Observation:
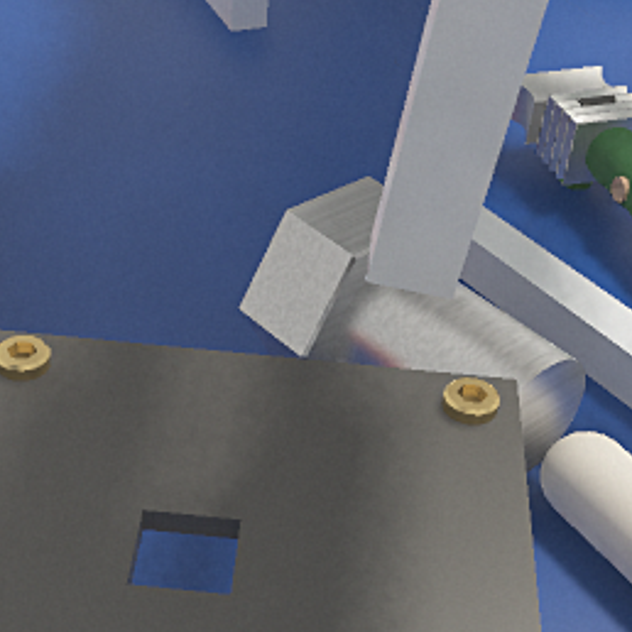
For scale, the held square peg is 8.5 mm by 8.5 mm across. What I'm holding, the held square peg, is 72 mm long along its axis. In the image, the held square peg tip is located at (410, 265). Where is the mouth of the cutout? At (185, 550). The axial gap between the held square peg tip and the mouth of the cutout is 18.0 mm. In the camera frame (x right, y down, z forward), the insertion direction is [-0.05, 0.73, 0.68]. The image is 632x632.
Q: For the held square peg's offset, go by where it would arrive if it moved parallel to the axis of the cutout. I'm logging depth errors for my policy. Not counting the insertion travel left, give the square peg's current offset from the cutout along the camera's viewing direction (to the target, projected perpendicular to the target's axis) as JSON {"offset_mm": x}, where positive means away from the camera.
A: {"offset_mm": 24.4}

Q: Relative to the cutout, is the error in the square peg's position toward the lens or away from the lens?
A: Away from the lens

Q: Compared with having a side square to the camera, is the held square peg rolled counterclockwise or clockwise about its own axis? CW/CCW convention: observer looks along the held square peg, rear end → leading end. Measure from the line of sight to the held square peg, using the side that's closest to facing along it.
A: Counterclockwise

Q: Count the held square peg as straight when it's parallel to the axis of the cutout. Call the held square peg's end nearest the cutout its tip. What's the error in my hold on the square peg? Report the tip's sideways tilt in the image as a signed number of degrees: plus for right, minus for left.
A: -6°

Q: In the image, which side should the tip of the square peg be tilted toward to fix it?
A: Right

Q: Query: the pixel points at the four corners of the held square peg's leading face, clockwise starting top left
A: (371, 234), (453, 250), (452, 299), (366, 281)

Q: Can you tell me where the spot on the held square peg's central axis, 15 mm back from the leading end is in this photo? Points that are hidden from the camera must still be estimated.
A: (449, 131)

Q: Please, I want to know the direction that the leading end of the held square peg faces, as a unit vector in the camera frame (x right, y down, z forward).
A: [-0.15, 0.72, 0.68]

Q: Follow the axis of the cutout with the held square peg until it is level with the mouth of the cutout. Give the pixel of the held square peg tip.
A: (388, 403)
